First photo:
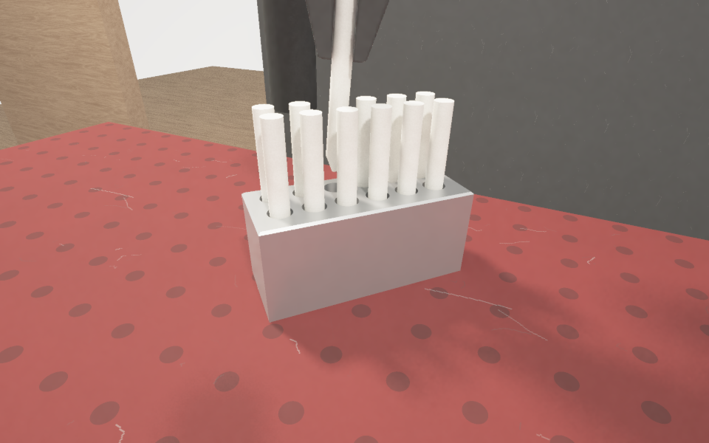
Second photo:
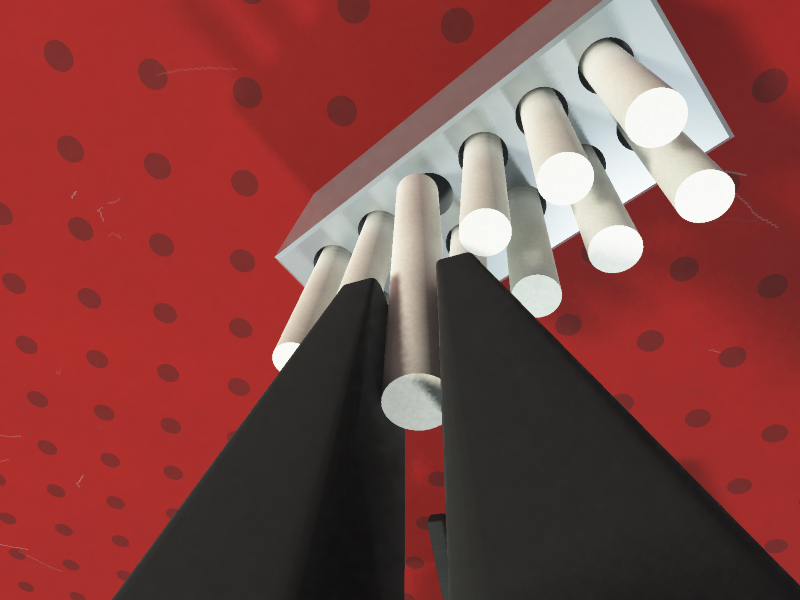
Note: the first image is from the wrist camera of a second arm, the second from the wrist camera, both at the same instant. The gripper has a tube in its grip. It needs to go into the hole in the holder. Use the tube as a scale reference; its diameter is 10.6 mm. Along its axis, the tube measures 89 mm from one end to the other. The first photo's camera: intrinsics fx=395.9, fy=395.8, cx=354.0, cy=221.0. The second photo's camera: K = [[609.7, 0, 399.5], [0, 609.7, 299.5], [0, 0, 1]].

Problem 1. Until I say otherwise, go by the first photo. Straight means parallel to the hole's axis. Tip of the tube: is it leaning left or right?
Left.
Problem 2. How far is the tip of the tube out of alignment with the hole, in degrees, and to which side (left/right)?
4.5 degrees, left
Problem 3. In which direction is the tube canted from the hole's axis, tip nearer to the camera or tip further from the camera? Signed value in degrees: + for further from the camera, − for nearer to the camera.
2.0
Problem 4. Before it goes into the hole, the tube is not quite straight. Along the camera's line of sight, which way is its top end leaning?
Toward the camera
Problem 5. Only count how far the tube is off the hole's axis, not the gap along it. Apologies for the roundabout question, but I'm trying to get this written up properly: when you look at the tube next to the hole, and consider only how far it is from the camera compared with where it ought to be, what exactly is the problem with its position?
It's too far from the camera
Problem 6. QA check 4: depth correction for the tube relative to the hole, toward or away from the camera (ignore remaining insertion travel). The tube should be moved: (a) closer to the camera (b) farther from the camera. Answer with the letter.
a
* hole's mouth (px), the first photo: (335, 187)
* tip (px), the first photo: (334, 170)
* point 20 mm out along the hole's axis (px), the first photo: (334, 154)
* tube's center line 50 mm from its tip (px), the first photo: (340, 83)
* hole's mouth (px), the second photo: (429, 195)
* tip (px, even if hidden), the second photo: (417, 180)
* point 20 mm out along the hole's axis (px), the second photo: (424, 224)
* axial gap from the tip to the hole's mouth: 7.2 mm
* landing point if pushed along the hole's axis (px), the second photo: (419, 171)
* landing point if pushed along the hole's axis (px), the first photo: (334, 182)
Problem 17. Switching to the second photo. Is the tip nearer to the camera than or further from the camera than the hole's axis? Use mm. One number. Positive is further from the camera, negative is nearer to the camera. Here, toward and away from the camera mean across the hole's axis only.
-6.5
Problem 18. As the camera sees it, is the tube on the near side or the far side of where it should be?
the near side
